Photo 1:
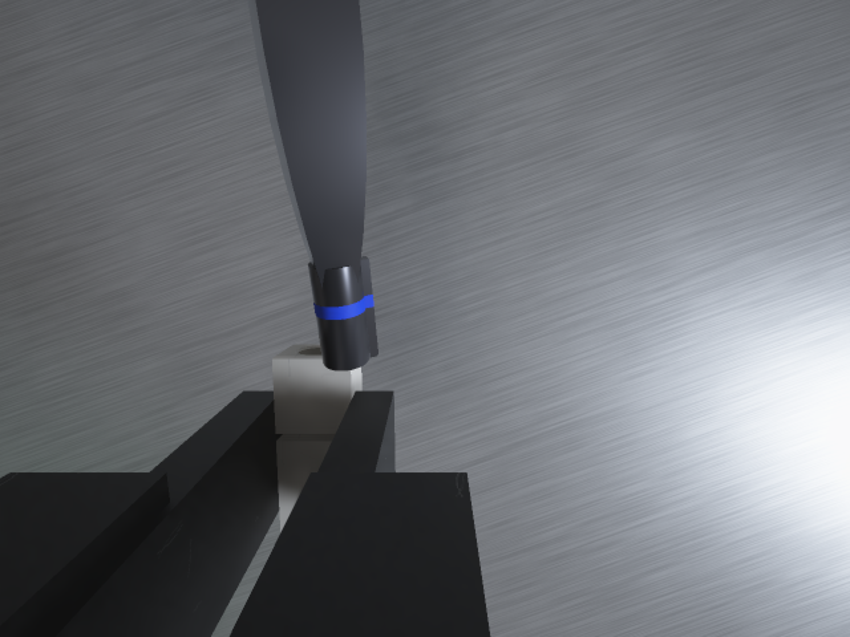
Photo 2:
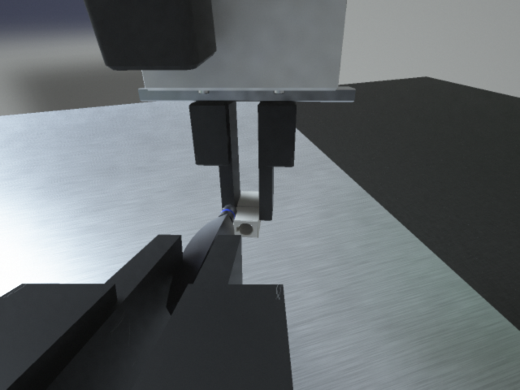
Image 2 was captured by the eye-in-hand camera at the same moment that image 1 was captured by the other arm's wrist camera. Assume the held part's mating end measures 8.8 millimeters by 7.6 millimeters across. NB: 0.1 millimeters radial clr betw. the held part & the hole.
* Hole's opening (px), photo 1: (319, 349)
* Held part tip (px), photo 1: (347, 360)
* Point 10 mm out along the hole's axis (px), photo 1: (317, 297)
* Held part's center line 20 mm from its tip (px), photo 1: (331, 236)
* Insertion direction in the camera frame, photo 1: [0.00, 0.99, 0.13]
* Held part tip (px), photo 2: (230, 211)
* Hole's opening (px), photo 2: (245, 229)
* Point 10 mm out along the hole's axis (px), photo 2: (243, 241)
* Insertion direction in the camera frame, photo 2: [0.07, -0.47, 0.88]
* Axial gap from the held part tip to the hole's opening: 1.1 mm
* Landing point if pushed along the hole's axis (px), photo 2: (230, 210)
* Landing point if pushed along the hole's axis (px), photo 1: (347, 366)
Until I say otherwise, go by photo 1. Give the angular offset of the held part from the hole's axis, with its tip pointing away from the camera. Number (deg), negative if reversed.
+13
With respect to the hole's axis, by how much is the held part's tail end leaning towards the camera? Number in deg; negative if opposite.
+13
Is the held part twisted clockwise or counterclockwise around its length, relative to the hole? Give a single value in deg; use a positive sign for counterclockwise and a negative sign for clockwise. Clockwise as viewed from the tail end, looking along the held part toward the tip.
+22
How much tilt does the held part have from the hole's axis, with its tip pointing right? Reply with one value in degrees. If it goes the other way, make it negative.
+6
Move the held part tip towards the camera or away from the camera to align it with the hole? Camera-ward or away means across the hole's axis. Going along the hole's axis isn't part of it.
Away
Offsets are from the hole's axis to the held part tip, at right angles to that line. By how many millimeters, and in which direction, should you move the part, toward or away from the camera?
13.8 mm away from the camera
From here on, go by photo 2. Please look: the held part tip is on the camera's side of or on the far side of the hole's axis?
Camera's side
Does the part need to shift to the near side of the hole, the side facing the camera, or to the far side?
far
